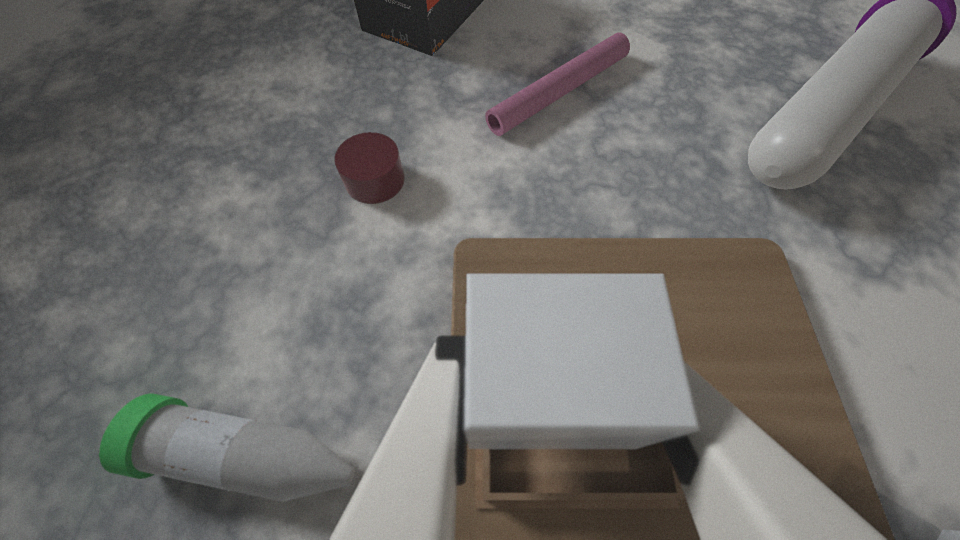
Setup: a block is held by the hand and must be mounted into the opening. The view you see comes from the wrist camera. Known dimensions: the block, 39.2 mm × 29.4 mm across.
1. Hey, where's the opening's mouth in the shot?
x=575, y=415
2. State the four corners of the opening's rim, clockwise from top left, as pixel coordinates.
x=488, y=349, x=649, y=349, x=677, y=492, x=489, y=492
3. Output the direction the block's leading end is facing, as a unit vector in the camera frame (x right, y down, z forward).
[0.00, 0.47, 0.88]
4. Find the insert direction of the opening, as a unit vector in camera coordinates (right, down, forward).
[0.00, 0.47, 0.88]
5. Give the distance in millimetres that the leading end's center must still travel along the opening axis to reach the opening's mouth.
Hard to tell from nearly end-on: about 8 to 21 mm. A look from the side would settle it.
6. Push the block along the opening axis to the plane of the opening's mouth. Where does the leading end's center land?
x=542, y=393
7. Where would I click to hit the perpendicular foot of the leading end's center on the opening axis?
x=583, y=409
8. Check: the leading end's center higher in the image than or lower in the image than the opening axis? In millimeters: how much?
6 mm higher
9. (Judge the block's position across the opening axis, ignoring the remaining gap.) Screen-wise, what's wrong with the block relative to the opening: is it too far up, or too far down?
It's too far up on the screen.
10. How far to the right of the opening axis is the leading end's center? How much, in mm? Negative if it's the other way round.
-8
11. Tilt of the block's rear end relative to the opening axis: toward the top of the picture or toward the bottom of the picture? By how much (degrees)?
0°
